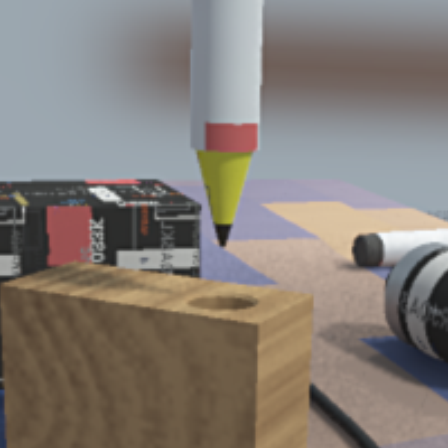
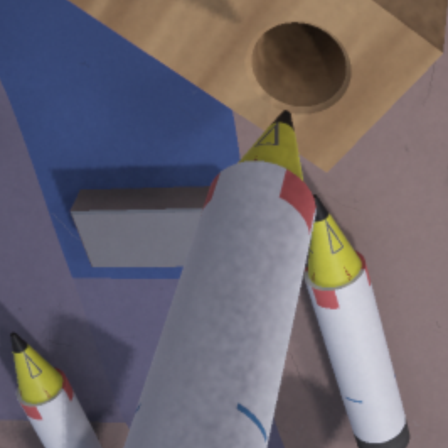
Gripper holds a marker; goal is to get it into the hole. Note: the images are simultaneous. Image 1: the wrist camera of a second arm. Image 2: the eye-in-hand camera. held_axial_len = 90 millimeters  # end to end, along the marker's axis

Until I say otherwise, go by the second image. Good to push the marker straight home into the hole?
Yes. It's lined up and straight, so slide it straight in.
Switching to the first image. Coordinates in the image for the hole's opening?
(221, 300)
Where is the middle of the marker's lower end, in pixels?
(222, 246)
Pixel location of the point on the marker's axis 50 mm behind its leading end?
(226, 21)
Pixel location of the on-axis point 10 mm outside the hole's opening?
(221, 259)
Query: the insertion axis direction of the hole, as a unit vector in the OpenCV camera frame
[-0.04, 0.95, 0.29]
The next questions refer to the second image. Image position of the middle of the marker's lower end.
(286, 114)
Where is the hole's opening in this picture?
(297, 68)
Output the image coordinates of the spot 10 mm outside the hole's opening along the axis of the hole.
(288, 103)
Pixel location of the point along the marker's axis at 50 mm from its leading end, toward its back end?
(223, 347)
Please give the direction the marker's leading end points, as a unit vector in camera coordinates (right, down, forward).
[0.16, -0.71, 0.69]
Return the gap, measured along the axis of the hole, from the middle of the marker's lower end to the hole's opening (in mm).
13.0 mm
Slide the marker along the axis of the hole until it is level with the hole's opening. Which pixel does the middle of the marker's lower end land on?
(298, 69)
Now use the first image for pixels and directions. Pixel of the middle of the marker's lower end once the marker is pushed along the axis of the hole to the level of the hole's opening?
(221, 300)
